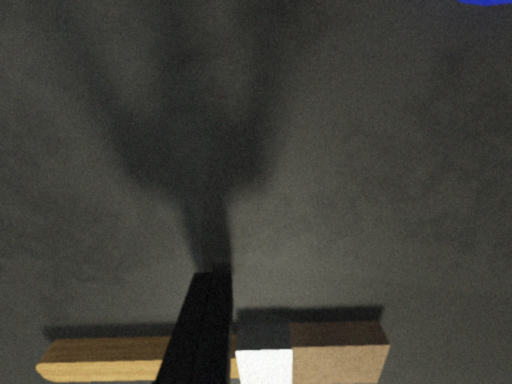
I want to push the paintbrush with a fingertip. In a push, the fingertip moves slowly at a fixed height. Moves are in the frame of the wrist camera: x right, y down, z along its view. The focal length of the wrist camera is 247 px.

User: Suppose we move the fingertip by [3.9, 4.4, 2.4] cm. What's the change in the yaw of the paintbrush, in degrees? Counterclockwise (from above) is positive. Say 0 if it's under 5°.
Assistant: -16

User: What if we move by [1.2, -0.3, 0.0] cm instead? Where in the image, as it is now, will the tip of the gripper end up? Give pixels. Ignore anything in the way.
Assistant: [242, 282]

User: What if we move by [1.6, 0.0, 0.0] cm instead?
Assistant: [251, 288]
